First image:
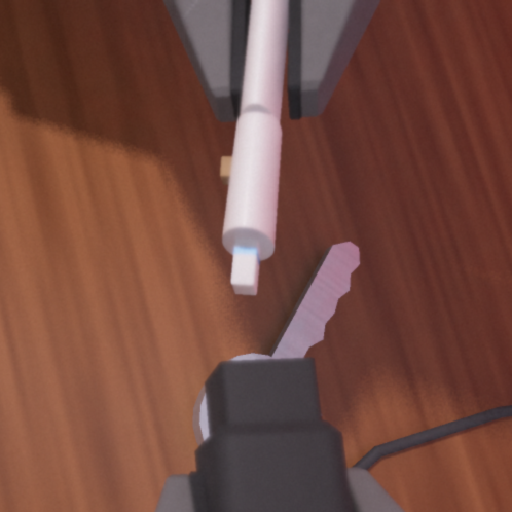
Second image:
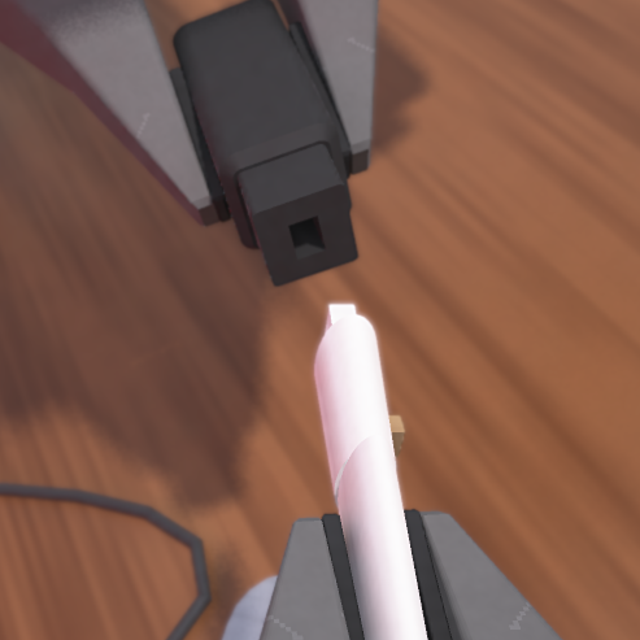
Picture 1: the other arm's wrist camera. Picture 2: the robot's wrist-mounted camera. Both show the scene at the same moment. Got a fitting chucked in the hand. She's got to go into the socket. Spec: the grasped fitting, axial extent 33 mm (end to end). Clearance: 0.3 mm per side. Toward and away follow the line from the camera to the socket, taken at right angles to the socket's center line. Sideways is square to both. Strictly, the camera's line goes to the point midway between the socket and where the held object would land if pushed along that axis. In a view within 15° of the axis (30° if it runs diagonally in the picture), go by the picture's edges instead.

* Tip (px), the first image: [244, 289]
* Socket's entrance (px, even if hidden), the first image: [256, 371]
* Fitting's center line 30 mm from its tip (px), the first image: [270, 18]
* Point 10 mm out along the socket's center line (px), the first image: [245, 270]
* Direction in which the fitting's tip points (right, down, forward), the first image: [-0.14, 0.97, -0.20]
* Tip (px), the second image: [338, 320]
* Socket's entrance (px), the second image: [307, 238]
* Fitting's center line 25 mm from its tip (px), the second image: [380, 578]
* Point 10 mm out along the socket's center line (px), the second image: [340, 318]
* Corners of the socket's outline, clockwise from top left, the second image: [288, 225], [317, 215], [325, 249], [297, 259]
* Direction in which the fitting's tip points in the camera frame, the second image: [0.04, -0.74, 0.68]
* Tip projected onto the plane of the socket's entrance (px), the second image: [310, 251]
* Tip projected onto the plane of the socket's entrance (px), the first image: [252, 375]
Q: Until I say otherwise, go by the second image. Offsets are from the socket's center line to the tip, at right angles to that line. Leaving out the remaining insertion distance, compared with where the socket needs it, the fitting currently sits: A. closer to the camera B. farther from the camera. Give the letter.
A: B
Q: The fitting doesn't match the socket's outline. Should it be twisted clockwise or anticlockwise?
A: anticlockwise
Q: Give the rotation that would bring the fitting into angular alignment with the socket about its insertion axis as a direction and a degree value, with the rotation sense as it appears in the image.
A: anticlockwise 16 deg
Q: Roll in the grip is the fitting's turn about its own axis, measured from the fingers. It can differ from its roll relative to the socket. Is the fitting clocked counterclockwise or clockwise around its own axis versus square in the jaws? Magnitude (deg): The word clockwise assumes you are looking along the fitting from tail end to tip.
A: 0°
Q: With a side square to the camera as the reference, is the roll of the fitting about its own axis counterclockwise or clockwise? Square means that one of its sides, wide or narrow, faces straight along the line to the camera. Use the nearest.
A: Clockwise
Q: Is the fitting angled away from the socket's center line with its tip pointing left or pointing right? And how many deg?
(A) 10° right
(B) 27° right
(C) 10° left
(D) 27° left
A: A
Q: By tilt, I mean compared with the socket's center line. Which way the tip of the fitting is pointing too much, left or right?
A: It points too much to the right.
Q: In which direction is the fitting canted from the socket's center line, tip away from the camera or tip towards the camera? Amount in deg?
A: Away, 5°
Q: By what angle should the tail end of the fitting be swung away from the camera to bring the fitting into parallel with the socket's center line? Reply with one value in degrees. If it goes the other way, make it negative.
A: +5
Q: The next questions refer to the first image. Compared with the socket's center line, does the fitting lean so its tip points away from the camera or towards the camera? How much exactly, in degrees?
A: Away, 2°
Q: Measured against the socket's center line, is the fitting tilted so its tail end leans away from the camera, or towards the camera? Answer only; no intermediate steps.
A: Towards
